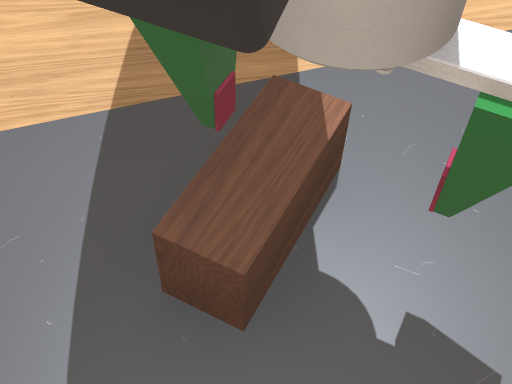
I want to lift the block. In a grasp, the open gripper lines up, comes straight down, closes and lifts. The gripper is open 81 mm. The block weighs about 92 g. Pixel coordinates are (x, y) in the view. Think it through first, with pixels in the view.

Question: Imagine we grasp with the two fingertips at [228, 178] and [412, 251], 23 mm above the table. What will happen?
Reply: Way in: a finger hits the block at [219, 159].
Answer: A finger hits the block on the way in.
